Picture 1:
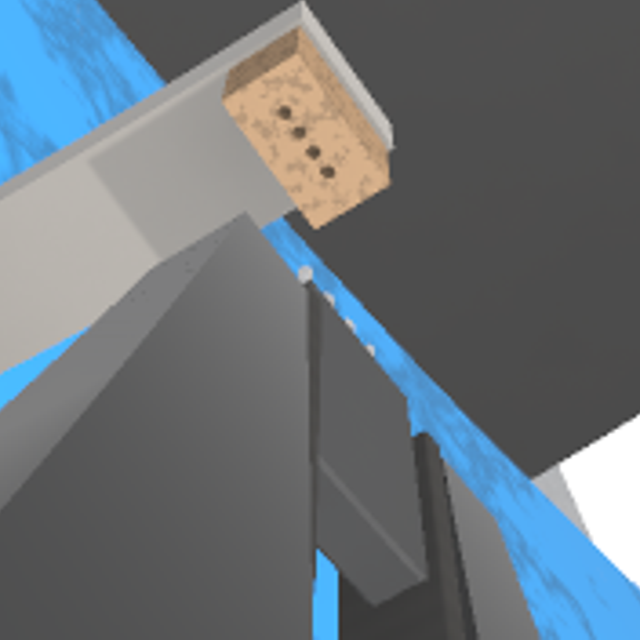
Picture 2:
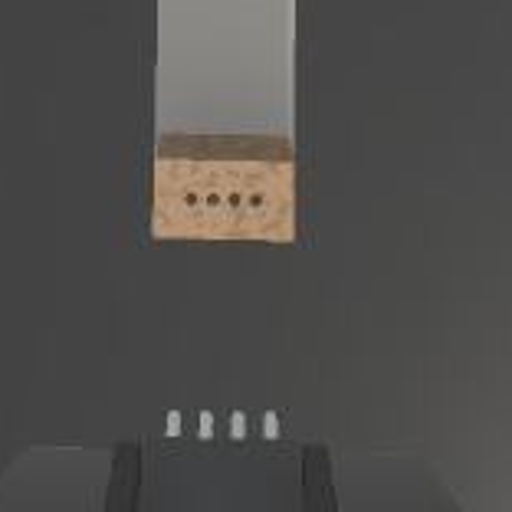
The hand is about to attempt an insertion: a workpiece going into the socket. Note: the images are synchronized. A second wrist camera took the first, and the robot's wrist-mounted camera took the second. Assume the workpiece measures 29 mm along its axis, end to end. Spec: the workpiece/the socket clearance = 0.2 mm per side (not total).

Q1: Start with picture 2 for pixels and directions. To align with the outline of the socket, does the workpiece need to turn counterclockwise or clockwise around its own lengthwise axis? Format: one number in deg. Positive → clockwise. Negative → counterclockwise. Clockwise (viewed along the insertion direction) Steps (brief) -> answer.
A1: Across its tip, its midline runs from [168, 416] to [275, 418]
Matched to the socket, that would run from [169, 416] to [275, 419]
So it's rolled about 1° counterclockwise
So: +1

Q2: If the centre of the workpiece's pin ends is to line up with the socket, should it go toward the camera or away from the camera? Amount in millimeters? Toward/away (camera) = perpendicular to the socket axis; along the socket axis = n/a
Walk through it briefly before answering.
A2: Picture 2: tip at [222, 417], socket at [223, 199]
Picture 1: tip at [336, 312], socket at [306, 143]
Let g be the gap along the axis, d the offset away from picture 2's camera, and s the offset to the right in picture 2
s ≈ -0.1 mm
In picture 2 it looks 16.1 mm out along the axis: 0.29 g + 0.96 d = 16.1
In picture 1 it looks 12.1 mm out along the axis: 0.31 g - 0.58 d - 0.75 s = 12.1
Solving: g = 44.8 mm, d = 3.2 mm
So: toward, 3.2 mm

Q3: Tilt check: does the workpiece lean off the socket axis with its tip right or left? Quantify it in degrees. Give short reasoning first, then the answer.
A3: Tip at [222, 417]
10 mm back along its center line: [221, 488]
If it were straight, that would be at [221, 487]
The difference has a component of 0.4 px left
At about 14.06 px/mm, that's 0.4 / 14.06 = 0.0 mm
Its tail end leans asin(0.0 / 10) = 0° that way
So: 0°
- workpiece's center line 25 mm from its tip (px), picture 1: [340, 494]
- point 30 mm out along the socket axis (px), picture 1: [299, 257]
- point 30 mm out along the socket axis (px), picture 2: [223, 300]
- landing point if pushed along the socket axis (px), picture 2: [222, 229]
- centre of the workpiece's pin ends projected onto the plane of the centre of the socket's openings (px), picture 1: [335, 126]
